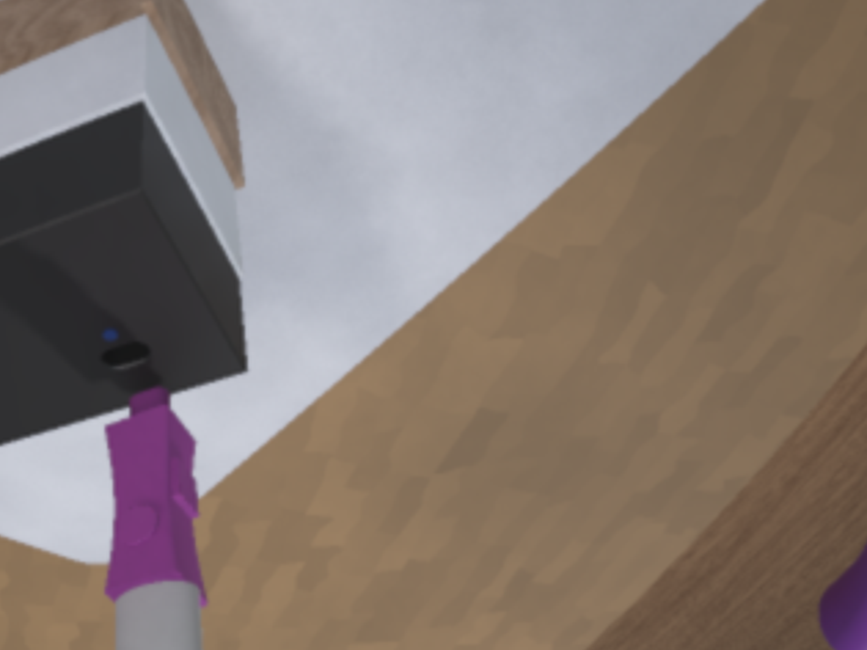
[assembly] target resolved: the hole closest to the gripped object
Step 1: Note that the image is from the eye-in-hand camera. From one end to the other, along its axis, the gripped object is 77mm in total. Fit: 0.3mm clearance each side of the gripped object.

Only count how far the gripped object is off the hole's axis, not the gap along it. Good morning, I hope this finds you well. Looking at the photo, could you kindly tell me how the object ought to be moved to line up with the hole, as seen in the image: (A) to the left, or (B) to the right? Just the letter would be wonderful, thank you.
A

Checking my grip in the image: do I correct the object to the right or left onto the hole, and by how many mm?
Left, 3.5 mm

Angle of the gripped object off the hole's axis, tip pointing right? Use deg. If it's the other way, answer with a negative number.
-1.4

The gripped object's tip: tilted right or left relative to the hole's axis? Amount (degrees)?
left, 1.4 degrees

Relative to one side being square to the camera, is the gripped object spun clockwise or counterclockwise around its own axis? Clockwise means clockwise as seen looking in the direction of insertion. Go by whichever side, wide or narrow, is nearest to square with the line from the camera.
counterclockwise

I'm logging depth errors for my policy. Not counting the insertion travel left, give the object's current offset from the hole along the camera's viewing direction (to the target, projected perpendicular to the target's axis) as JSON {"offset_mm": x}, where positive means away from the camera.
{"offset_mm": 7.4}

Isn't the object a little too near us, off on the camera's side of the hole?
No

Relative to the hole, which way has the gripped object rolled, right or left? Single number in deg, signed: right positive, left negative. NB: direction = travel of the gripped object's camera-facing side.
-2.5

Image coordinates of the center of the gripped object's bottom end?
[149, 397]

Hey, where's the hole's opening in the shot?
[126, 355]

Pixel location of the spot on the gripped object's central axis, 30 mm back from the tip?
[155, 571]

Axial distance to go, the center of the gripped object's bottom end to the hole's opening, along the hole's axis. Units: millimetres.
1.5 mm

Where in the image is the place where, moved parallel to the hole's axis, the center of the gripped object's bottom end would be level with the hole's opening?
[149, 389]

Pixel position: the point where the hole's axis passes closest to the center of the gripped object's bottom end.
[126, 363]
